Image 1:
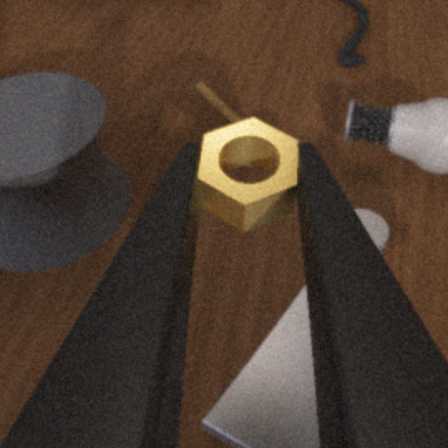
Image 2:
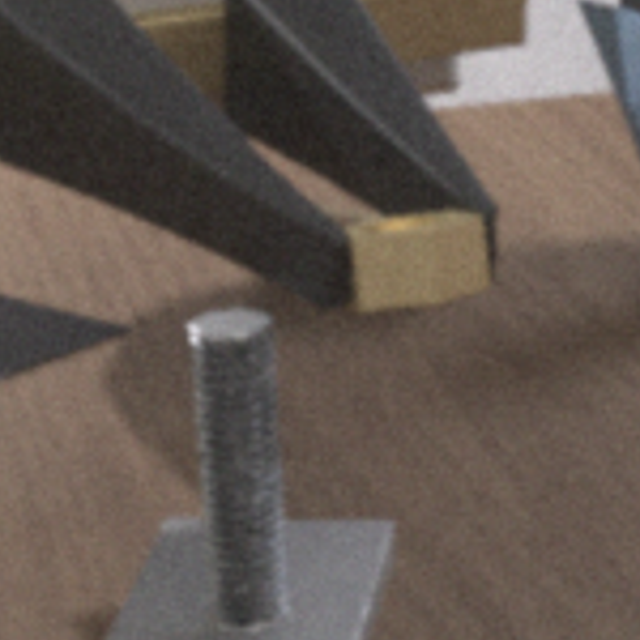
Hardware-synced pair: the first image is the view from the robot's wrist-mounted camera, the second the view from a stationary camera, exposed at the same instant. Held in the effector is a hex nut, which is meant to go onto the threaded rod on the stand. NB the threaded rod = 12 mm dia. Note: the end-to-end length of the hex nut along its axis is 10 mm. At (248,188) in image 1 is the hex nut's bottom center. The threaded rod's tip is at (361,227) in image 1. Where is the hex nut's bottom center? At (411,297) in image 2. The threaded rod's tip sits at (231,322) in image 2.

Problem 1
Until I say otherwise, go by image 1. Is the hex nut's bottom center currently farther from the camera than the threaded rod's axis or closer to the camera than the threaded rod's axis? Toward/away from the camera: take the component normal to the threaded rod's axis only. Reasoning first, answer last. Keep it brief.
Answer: Image 1: bottom at (248,188), threaded rod at (361,227)
Image 2: bottom at (411,297), threaded rod at (231,322)
Let g be the gap along the axis, d the offset away from image 1's camera, and s the offset to the right in image 1
s ≈ -24.4 mm
In image 1 it looks 3.4 mm out along the axis: 0.7 g + 0.71 d + 0.11 s = 3.4
In image 2 it looks 2.0 mm out along the axis: 0.95 g - 0.3 d - 0.07 s = 2.0
Solving: g = 2.3 mm, d = 6.3 mm
Answer: Farther

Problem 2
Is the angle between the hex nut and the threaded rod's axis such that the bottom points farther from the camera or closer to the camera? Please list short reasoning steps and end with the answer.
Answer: If it were straight, the hex nut would be seen about 47° from end-on
It's seen about 36° from end-on
Its upper end leans 47 - 36 = 11° closer to the camera, so its bottom points farther from the camera
Answer: Farther

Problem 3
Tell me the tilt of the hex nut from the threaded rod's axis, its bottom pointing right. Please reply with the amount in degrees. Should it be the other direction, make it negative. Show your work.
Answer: Bottom at (248,188)
10 mm back along its center line: (249,159)
If it were straight, that would be at (248,152)
The difference has a component of 1.7 px right
At about 4.96 px/mm, that's 1.7 / 4.96 = 0.3 mm
Its upper end leans asin(0.3 / 10) = 2° that way, so its bottom points left
Answer: -2
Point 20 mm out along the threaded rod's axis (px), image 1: (376,152)
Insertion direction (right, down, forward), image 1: [0.00, 0.81, 0.58]
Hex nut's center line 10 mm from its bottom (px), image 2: (402,225)
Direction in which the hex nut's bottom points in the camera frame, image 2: [0.12, 0.96, 0.24]
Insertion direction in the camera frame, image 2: [0.03, 0.91, 0.41]
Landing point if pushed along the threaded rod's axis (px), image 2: (412,312)
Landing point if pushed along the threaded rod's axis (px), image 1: (248,196)

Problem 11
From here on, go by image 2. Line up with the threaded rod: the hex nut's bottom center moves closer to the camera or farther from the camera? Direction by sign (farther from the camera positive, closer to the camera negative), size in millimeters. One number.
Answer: -0.6
